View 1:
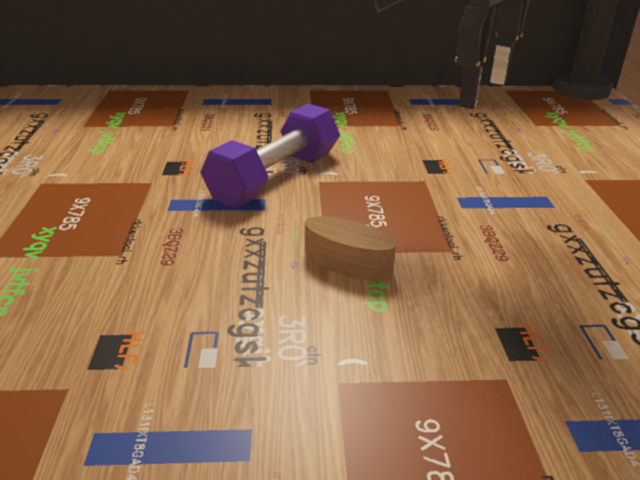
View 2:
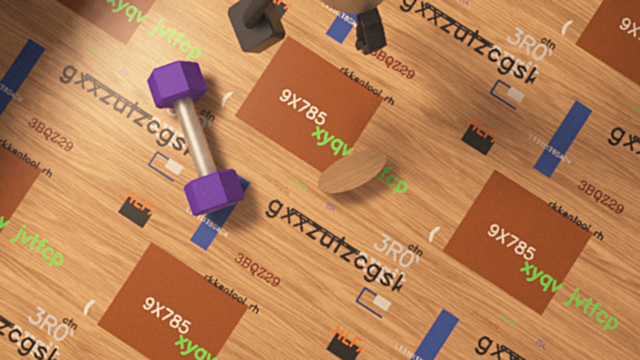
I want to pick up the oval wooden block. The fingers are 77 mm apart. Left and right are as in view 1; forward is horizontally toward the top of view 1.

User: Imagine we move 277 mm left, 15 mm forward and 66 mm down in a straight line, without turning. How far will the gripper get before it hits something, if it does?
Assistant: All the way
